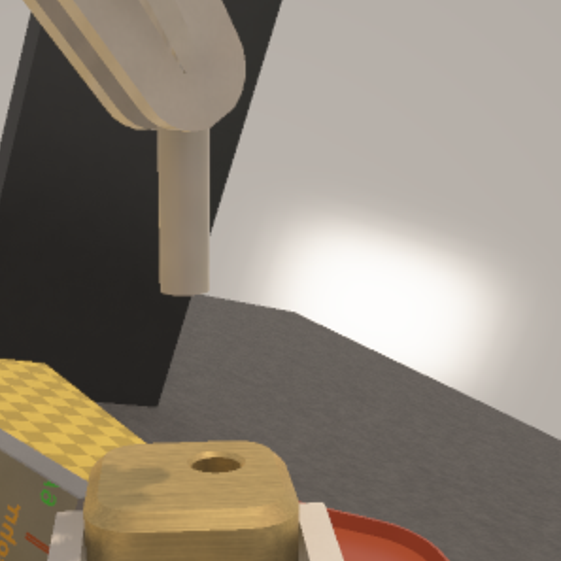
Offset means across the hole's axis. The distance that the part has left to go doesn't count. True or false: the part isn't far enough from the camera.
True
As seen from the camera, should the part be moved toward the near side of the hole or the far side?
far
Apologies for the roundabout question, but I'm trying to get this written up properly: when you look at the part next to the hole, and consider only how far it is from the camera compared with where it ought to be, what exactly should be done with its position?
Move it farther from the camera
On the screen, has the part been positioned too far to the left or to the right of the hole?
It has been positioned too far to the left.
